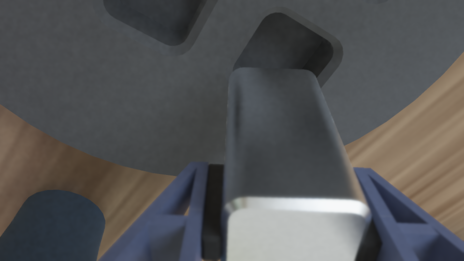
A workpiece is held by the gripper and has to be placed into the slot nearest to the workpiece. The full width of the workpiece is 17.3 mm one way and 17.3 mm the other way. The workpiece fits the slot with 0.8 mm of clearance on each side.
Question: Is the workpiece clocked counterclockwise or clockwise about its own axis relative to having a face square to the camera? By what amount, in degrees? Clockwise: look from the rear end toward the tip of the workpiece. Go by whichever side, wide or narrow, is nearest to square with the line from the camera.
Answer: 12 degrees clockwise
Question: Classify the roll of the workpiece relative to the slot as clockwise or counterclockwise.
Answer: counterclockwise
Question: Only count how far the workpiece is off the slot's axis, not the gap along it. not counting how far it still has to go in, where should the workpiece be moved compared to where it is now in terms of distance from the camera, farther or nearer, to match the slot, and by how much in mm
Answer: nearer, 2.0 mm
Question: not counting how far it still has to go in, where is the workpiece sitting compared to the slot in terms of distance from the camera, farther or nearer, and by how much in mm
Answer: farther, 2.0 mm
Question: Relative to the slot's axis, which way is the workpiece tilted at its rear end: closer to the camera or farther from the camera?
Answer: closer
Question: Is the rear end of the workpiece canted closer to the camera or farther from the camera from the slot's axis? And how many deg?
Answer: 2 degrees closer
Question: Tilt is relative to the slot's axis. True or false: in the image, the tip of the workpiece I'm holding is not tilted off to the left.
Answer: True
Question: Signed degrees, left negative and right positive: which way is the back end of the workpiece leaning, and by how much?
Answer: -2°
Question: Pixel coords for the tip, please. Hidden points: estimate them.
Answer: [269, 105]
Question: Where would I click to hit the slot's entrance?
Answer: [283, 65]
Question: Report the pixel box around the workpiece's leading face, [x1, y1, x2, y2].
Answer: [231, 69, 313, 137]
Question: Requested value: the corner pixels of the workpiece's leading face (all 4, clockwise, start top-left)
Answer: [233, 69], [313, 72], [302, 137], [231, 135]
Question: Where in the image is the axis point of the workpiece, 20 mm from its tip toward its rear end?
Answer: [278, 166]
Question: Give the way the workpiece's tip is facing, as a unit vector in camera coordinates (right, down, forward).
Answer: [0.02, -0.55, 0.83]
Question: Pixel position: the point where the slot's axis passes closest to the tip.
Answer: [292, 90]
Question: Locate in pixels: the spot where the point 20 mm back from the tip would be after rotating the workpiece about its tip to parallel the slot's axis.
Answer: [283, 168]
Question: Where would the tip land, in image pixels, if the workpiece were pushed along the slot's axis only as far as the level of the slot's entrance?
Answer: [264, 79]
